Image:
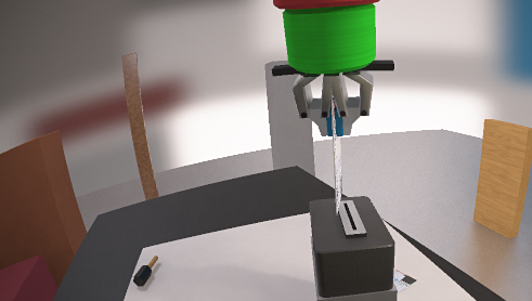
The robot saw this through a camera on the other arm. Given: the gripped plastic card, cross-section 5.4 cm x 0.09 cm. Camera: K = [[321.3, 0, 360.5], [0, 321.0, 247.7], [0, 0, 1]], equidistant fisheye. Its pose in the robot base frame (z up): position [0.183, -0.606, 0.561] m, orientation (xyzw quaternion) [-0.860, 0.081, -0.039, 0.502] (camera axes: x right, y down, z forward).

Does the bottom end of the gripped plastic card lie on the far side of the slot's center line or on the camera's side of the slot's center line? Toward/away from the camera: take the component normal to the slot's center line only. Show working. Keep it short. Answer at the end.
Lower end at [339, 202], slot at [349, 215]
Gap along the axis ≈ 8.3 mm
Pushed straight in, it lands at [339, 211]
Its miss has a component of 4.6 px away from the camera
Scale that way ≈ 0.47 px/mm
Offset = 4.6 / 0.47 = 9.8 mm
=> Far side
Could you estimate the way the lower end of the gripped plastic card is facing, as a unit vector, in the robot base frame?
[0.00, 0.00, -1.00]
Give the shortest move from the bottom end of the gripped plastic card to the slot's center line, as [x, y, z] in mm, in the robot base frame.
[6.7, -10.6, 0.0]
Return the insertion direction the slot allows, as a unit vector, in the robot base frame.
[0.00, 0.00, -1.00]
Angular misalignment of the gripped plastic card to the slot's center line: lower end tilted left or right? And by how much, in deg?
0°
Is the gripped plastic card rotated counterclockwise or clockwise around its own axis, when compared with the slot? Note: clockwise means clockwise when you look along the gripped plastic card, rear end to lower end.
Clockwise
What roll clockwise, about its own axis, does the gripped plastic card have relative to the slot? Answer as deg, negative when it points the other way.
11
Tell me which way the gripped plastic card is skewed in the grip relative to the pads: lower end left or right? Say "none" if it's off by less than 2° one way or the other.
none
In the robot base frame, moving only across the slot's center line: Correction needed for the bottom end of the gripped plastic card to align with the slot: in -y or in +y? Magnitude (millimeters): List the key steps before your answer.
Move right ≈ 7.9 mm, along [0.99, -0.12, 0.00]
Move away from the camera ≈ -9.8 mm, along [0.12, 0.99, 0.00]
y: 7.9 × -0.12 + -9.8 × 0.99 = -10.6 mm
=> -y, 10.6 mm
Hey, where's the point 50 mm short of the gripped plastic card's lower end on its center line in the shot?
[337, 143]
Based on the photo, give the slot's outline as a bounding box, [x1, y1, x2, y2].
[343, 203, 357, 230]
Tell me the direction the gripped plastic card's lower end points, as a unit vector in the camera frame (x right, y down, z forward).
[0.01, 0.87, 0.49]
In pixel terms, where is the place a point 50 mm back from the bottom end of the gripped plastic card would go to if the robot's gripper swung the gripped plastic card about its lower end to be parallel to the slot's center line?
[337, 143]
